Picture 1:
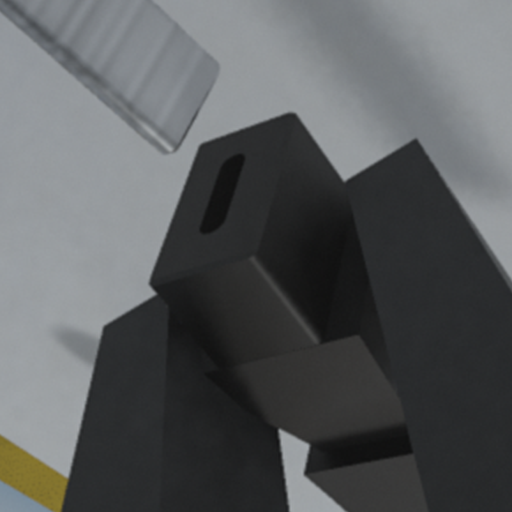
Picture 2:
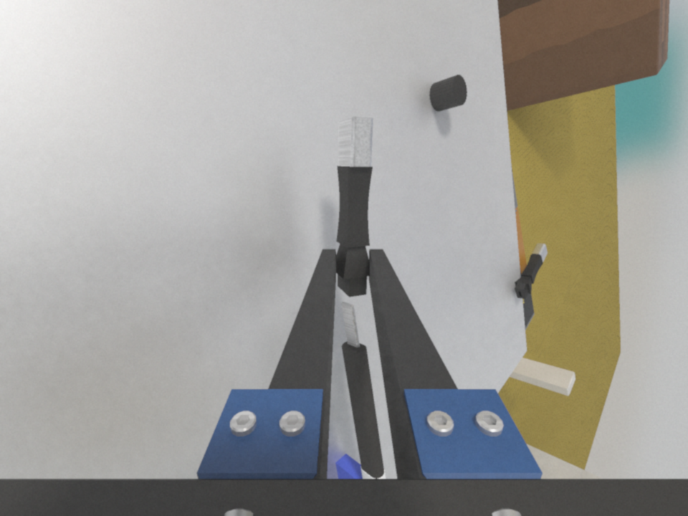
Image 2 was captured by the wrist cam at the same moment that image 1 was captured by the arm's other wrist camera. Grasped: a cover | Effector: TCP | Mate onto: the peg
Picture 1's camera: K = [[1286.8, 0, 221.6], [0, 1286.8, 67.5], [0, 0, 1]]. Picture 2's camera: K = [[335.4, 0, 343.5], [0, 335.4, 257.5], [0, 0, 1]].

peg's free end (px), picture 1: (195, 112)
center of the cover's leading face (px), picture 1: (222, 192)
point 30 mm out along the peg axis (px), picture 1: (470, 364)
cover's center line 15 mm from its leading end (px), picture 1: (337, 341)
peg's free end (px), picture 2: (347, 303)
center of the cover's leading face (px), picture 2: (351, 290)
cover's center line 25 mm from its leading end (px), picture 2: (352, 234)
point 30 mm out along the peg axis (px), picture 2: (336, 236)
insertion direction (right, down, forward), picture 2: [0.15, 0.96, 0.23]
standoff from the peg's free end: 6 mm
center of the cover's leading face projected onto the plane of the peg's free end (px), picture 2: (353, 302)
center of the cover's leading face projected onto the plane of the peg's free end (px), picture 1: (163, 139)
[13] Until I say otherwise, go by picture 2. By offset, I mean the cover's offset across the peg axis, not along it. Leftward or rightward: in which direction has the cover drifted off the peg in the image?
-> Rightward
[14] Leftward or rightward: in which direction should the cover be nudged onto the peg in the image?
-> Leftward
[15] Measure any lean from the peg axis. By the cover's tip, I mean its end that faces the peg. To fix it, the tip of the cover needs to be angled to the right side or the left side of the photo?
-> It needs to be angled to the right side.
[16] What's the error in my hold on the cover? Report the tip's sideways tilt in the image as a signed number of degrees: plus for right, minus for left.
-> -9.2°
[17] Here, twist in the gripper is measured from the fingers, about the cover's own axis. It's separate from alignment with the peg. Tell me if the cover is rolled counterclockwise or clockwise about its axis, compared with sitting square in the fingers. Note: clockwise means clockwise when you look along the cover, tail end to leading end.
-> counterclockwise
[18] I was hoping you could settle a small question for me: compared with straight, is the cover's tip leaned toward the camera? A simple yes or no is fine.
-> No
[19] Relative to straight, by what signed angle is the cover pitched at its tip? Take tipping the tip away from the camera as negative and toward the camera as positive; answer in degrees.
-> -2.7°
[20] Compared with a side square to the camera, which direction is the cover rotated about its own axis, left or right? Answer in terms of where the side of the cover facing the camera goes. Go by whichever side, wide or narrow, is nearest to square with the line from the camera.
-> right
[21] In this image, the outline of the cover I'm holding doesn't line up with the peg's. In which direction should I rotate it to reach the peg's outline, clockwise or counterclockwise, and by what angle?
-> Counterclockwise, 21.1°.
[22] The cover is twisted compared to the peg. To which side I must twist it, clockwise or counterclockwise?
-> Counterclockwise
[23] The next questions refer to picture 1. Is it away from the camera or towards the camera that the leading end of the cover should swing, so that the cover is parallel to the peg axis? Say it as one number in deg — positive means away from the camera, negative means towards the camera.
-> 0.7
